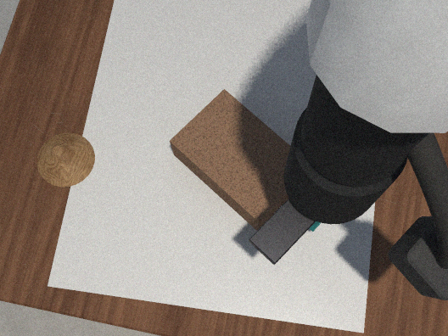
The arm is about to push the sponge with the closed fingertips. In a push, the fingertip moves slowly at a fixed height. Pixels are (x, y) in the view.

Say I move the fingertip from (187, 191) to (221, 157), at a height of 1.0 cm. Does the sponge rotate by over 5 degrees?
Yes.
